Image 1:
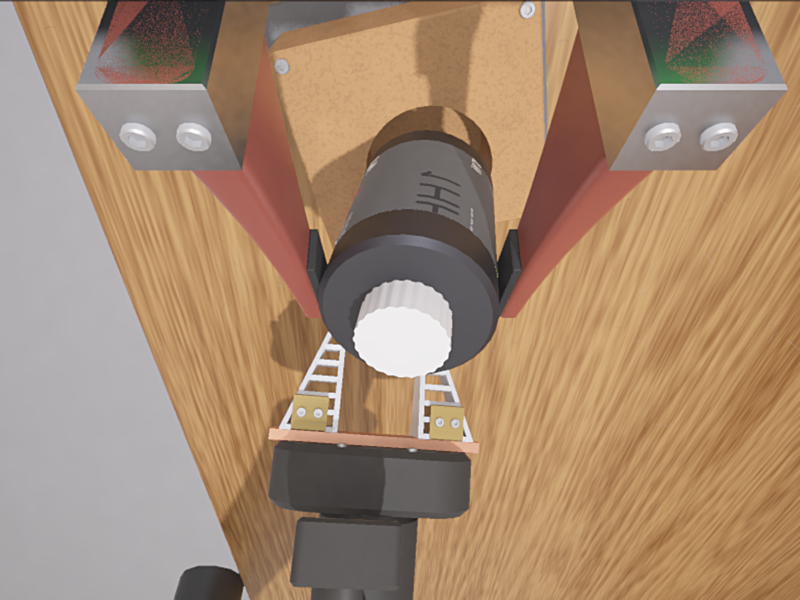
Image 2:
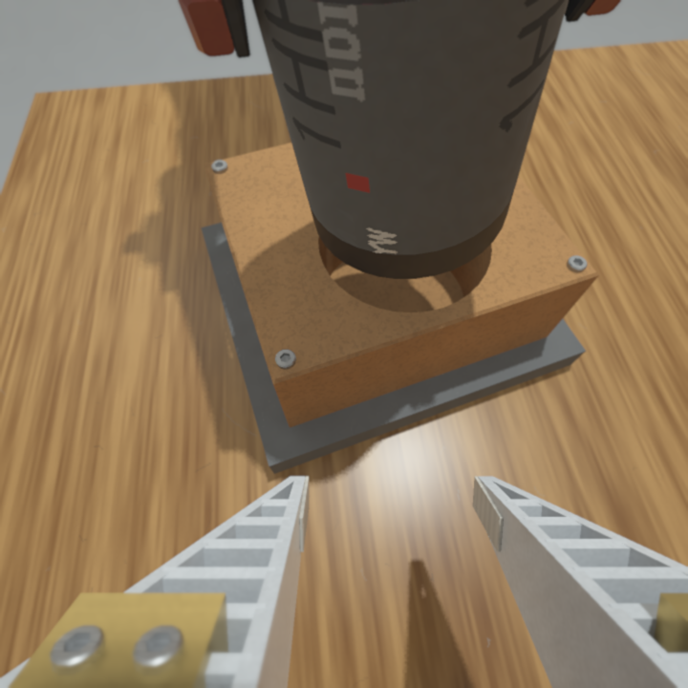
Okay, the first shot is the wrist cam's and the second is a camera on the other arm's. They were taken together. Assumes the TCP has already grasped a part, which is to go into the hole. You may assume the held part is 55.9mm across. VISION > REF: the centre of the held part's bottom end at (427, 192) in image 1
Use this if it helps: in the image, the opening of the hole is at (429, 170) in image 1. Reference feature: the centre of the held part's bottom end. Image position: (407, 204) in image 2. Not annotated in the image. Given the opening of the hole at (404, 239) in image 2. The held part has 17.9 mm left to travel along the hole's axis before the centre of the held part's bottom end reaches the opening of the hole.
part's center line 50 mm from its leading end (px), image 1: (416, 257)
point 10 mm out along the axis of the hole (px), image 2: (408, 217)
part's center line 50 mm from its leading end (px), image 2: (406, 14)
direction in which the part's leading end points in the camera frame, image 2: [0.14, 0.44, 0.89]
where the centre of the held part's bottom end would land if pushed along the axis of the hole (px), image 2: (400, 245)
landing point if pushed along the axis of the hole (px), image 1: (425, 174)
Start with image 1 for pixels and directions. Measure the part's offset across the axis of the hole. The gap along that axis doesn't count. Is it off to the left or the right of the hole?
left
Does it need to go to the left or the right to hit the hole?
right
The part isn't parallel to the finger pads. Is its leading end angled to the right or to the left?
right
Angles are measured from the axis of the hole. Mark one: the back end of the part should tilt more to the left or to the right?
right
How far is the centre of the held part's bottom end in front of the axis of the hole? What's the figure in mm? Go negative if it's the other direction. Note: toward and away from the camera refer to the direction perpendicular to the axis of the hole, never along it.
-2
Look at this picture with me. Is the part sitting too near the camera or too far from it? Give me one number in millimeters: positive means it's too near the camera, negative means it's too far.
-2 mm
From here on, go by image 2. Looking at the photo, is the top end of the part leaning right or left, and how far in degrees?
Left, 7°
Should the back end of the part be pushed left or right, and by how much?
Right, 7°
